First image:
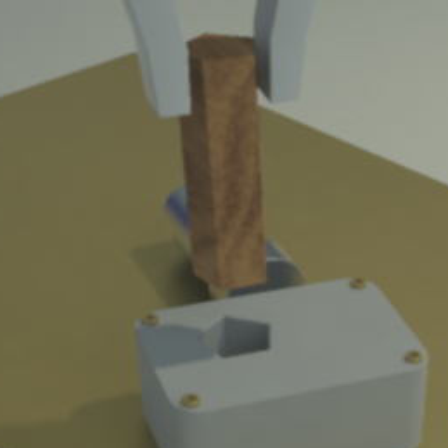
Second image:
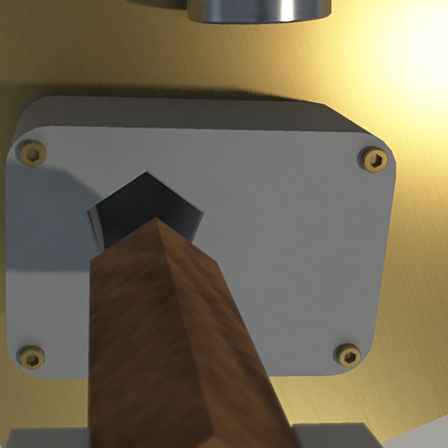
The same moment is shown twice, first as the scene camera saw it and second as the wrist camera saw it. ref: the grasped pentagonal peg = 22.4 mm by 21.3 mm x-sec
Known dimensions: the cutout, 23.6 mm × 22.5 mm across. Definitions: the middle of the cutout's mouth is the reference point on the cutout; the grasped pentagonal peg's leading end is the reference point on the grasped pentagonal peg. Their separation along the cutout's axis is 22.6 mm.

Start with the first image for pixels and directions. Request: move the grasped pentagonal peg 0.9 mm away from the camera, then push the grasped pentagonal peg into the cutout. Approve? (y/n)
No. Tilt the grasped pentagonal peg's back end 2 deg right and 2 deg towards the camera, pivoting on its leading end. Then make that move, and guide it straight in.
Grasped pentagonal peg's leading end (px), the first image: [233, 272]
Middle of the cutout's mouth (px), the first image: [236, 335]
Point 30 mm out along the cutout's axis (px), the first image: [233, 247]
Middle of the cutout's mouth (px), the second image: [143, 229]
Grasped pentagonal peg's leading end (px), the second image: [152, 280]
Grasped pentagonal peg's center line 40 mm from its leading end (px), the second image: [177, 402]
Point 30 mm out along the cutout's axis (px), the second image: [159, 294]
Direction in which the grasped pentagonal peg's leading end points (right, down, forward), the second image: [-0.07, -0.23, 0.97]
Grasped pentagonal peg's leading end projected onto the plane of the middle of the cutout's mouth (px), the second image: [142, 233]
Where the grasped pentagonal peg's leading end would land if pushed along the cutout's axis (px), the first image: [236, 337]
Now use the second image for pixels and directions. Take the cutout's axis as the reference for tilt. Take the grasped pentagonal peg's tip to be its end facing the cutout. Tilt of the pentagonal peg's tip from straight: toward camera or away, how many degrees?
Away, 3°
